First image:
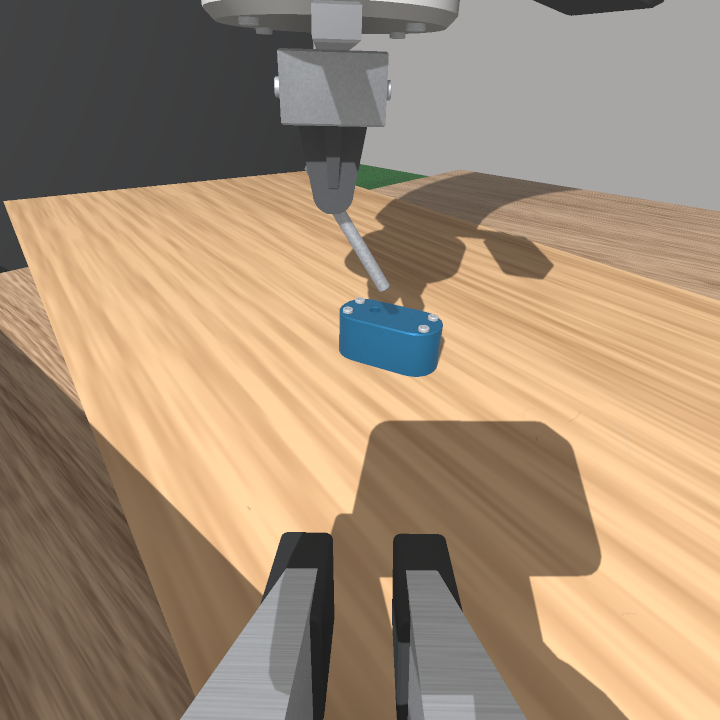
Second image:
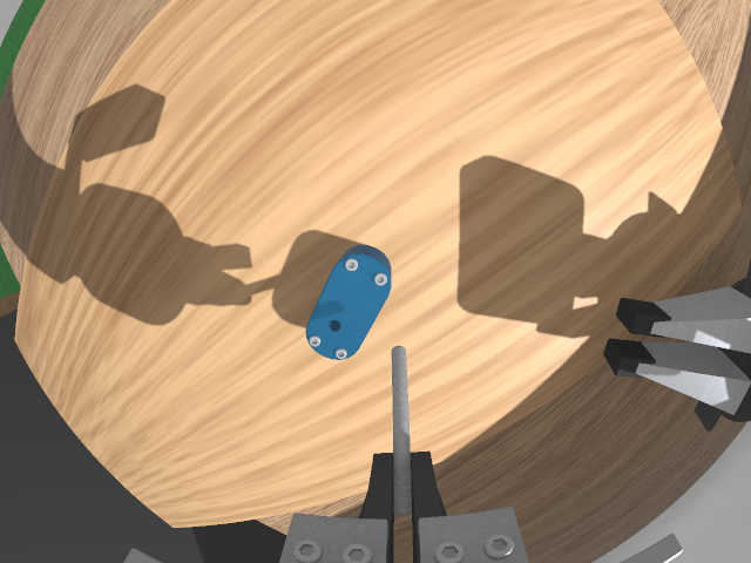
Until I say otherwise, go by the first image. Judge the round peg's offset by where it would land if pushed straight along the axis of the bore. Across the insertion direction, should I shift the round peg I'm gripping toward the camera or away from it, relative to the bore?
I should shift it away from the camera.
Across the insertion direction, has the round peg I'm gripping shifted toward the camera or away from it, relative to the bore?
It has shifted toward the camera.
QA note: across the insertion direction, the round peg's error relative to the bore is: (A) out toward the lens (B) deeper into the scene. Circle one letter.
A
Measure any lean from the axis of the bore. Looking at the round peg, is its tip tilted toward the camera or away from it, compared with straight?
away
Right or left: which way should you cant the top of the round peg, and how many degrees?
Right, 31 degrees
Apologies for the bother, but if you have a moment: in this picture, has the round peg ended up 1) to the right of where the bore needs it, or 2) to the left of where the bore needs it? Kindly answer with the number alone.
1
